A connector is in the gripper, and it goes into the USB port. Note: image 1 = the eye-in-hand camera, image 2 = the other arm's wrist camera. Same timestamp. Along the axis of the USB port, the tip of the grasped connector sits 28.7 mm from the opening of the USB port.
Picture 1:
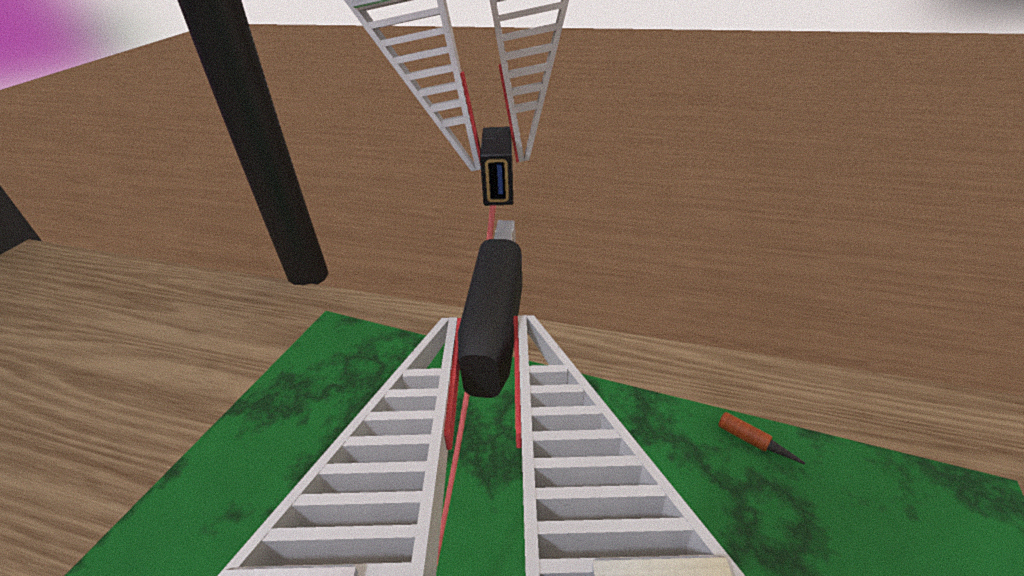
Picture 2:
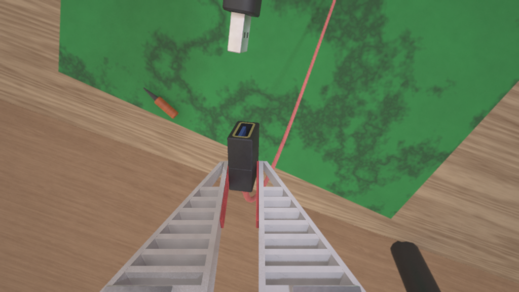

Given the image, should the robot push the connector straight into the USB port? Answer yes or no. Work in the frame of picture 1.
No. Tilt the connector's back end 6.8° to the right and 5.1° nearer to the camera, pivoting on its tip. Move the connector 3.2 mm to the left and 3.0 mm nearer to the camera. Then push it straight in.
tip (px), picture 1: [507, 238]
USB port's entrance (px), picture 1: [497, 181]
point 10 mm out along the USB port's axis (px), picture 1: [496, 196]
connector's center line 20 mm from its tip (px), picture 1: [497, 288]
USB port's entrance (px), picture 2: [244, 129]
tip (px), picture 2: [237, 51]
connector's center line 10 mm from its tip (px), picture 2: [241, 20]
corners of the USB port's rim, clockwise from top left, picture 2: [241, 123], [253, 124], [247, 136], [234, 135]
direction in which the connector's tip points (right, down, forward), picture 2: [-0.16, 0.90, 0.41]
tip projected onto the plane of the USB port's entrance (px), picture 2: [238, 125]
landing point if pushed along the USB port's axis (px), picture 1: [507, 190]
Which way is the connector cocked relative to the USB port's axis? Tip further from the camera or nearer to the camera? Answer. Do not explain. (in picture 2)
nearer
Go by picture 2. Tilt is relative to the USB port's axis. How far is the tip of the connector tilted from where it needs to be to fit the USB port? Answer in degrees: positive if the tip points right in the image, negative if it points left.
-7.9°
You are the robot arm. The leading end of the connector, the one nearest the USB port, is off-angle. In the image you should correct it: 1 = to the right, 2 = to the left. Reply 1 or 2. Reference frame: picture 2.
1
